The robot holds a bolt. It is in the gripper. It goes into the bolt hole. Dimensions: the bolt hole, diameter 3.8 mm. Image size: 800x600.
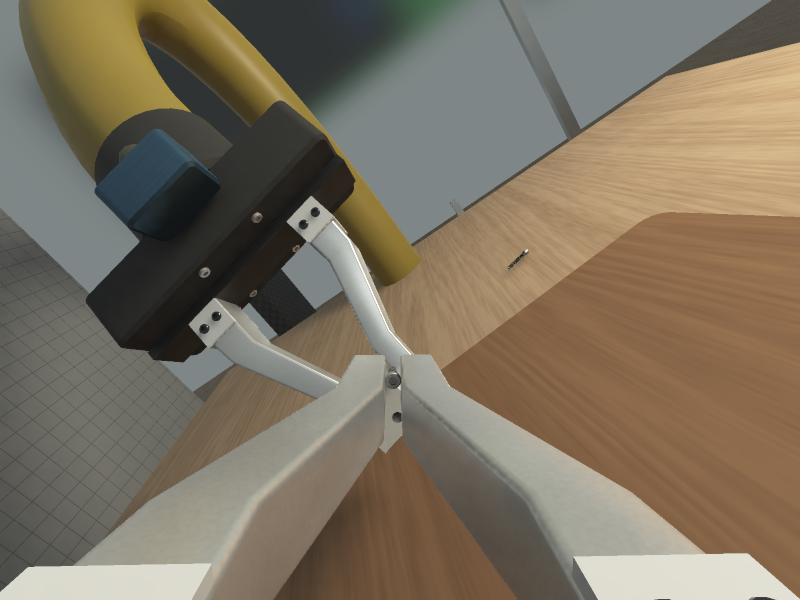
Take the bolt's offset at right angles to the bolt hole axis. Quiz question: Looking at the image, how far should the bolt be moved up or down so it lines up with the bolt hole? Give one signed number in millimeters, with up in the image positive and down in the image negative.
-16.3 mm
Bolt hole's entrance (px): (397,417)
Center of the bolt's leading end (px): (392,370)
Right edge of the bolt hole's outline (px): (402,417)
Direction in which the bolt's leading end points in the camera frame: [-0.02, 0.05, 1.00]

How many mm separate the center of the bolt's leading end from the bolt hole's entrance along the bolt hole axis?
Unclear when looking along the axis: about 0 to 11 mm. A look from the side would help.
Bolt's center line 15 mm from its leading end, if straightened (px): (392,377)
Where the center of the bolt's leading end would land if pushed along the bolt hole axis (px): (392,370)
